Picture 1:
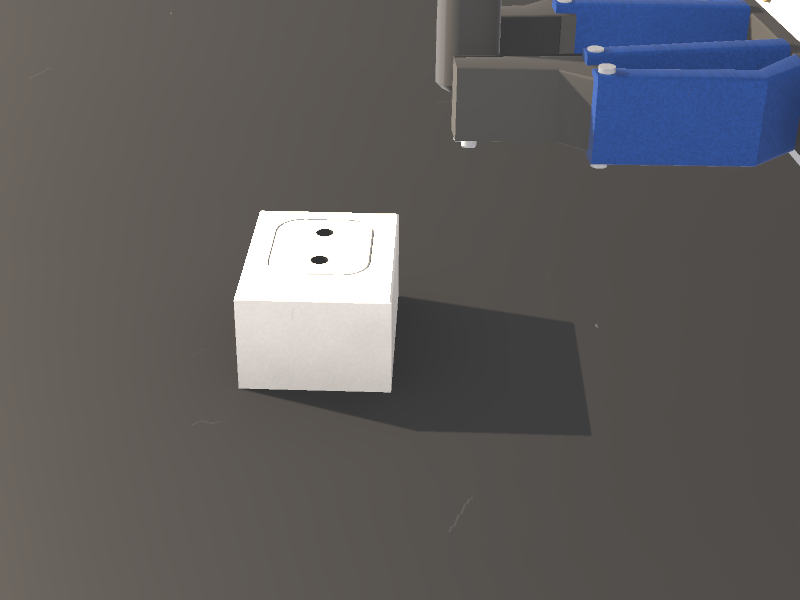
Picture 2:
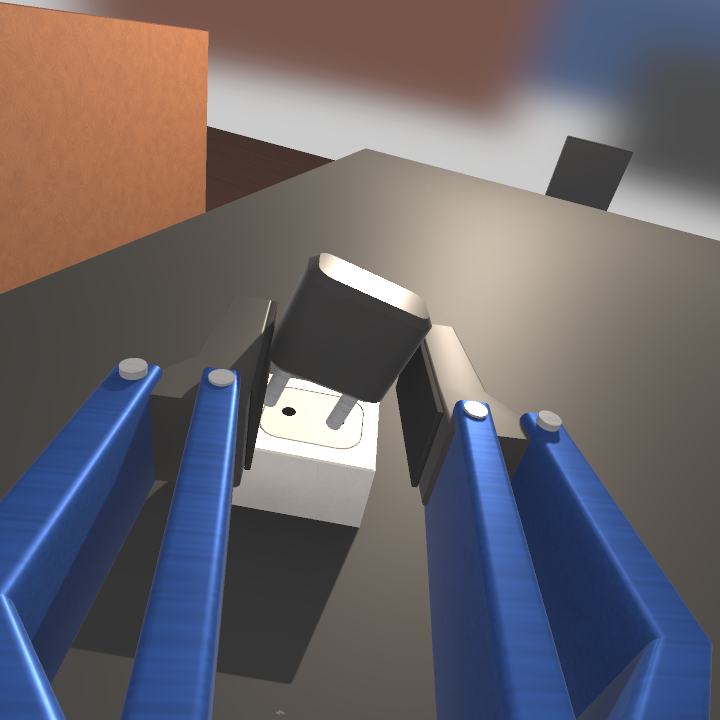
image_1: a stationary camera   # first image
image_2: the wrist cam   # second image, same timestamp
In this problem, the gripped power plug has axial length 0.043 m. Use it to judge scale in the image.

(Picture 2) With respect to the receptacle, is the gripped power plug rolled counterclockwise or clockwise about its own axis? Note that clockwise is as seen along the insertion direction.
Counterclockwise
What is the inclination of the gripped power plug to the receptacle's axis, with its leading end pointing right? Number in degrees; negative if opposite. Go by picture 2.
-16.6
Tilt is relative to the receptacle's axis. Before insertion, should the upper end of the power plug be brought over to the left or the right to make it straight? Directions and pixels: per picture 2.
left
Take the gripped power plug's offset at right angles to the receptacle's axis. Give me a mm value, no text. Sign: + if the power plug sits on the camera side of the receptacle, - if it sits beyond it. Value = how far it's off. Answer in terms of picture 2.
42
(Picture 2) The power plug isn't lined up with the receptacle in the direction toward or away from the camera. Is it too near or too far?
Too near
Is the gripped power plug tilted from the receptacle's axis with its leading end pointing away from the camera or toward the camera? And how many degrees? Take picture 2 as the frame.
Away, 1.0°
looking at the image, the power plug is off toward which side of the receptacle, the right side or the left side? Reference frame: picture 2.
the left side
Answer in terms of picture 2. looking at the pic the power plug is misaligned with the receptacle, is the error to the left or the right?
to the left
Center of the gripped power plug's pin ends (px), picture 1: [464, 144]
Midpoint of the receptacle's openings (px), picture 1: [322, 245]
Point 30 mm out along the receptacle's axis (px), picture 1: [320, 155]
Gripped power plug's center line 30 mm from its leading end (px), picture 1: [467, 40]
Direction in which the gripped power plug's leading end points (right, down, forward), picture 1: [-0.02, 0.98, 0.21]
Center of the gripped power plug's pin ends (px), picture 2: [300, 414]
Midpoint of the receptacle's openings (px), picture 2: [313, 416]
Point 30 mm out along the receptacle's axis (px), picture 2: [324, 350]
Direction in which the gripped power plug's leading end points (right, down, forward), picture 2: [-0.46, 0.73, 0.50]
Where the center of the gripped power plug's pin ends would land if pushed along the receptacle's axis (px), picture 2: [287, 501]
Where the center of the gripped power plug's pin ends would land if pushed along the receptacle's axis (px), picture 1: [460, 251]
